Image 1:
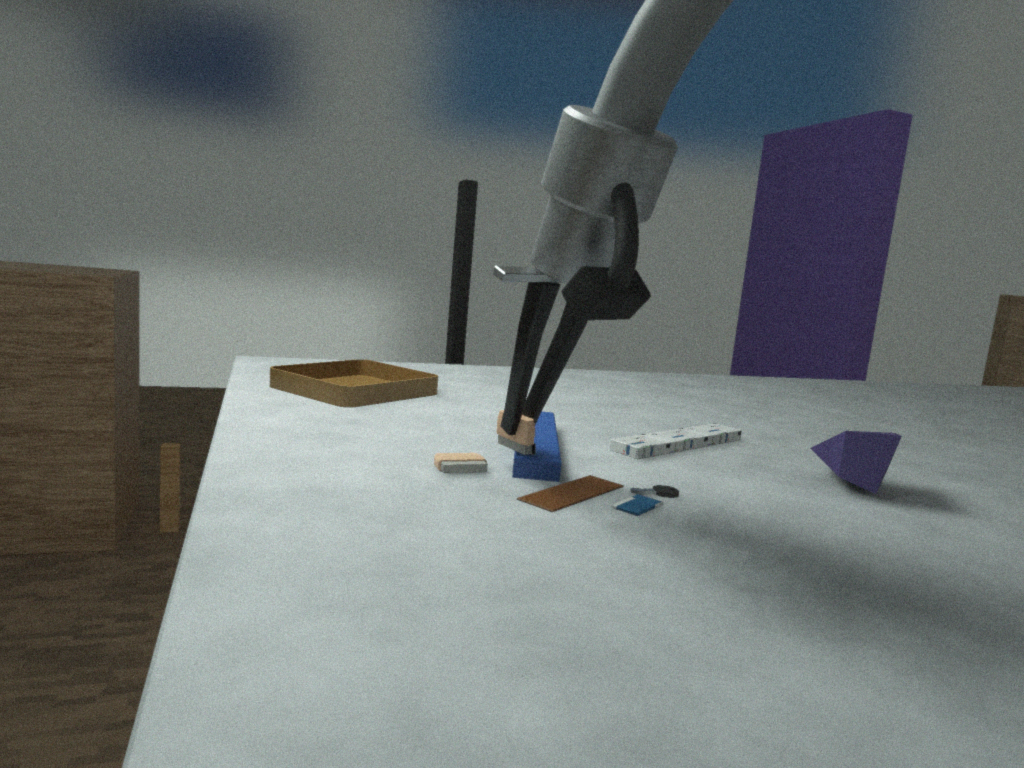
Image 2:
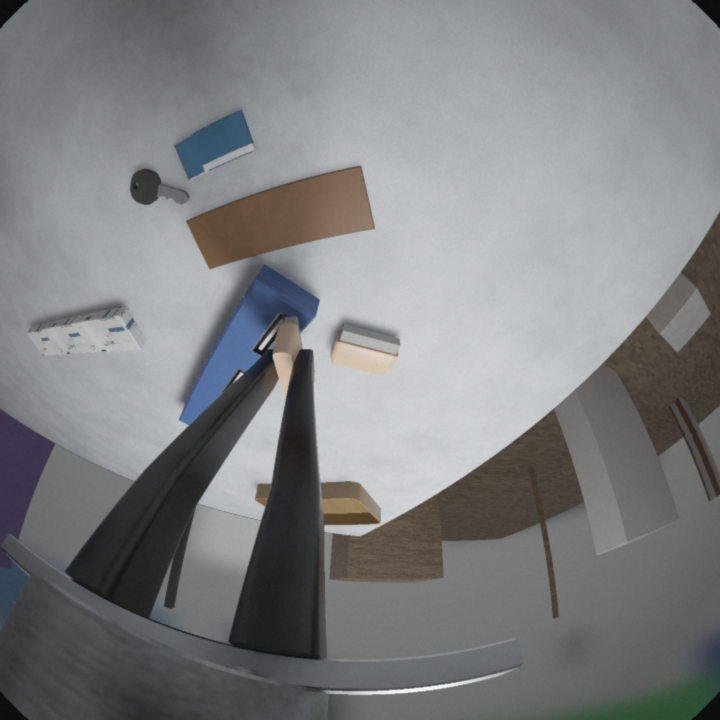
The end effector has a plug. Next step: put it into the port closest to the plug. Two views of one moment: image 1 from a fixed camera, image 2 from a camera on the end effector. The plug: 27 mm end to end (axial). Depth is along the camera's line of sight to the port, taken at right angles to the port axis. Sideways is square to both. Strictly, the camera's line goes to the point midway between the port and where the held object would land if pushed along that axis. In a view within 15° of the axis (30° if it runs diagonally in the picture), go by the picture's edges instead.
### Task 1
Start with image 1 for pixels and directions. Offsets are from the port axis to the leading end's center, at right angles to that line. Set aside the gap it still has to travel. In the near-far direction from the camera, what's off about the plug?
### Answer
It's too near the camera.
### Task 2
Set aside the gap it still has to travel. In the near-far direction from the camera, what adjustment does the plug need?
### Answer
Move it farther from the camera.
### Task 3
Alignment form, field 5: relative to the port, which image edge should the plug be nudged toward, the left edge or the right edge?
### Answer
Right edge
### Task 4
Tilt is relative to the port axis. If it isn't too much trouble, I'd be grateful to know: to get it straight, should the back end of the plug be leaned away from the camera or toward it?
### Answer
Away
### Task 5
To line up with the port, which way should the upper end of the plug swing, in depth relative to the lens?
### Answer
Away from the lens
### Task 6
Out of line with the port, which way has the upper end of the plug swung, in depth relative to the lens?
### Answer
Toward the lens
